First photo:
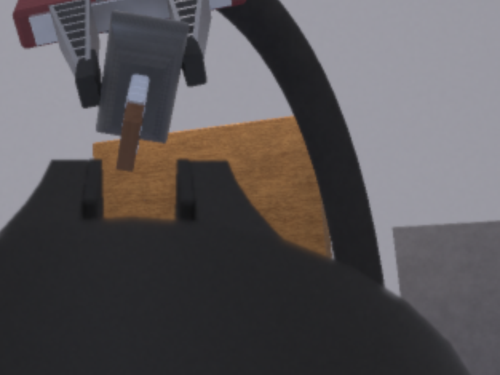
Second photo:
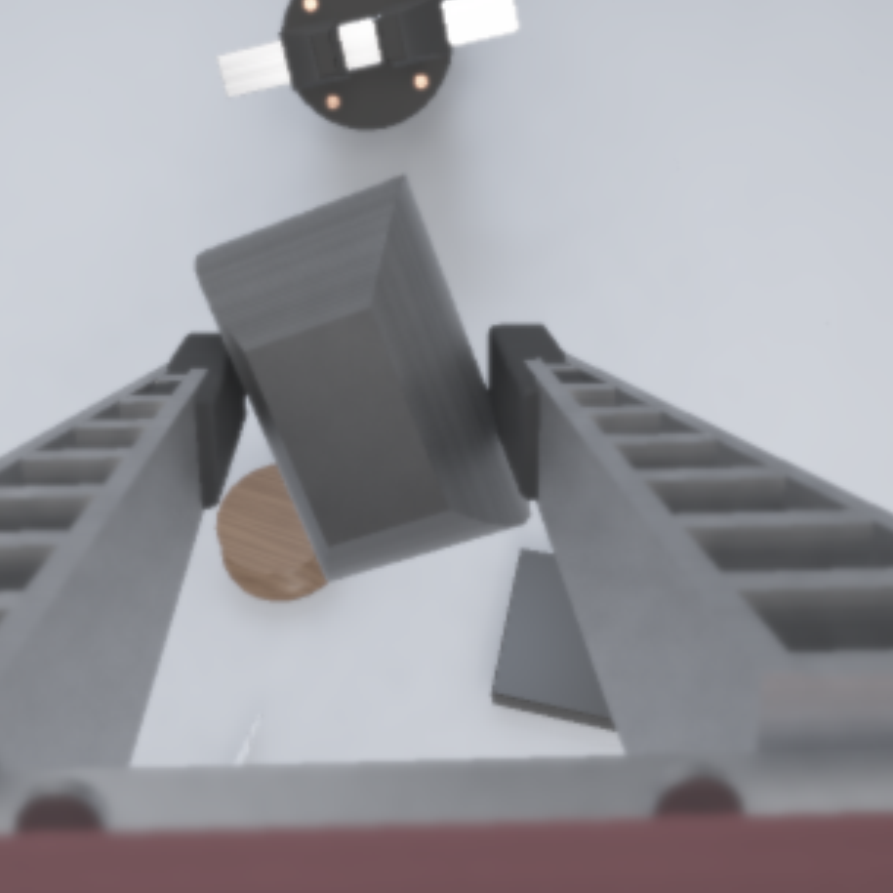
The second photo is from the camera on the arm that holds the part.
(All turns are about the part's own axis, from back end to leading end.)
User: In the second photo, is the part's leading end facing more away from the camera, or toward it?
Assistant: away
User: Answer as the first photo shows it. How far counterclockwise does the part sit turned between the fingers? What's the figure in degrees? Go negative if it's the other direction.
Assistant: -20
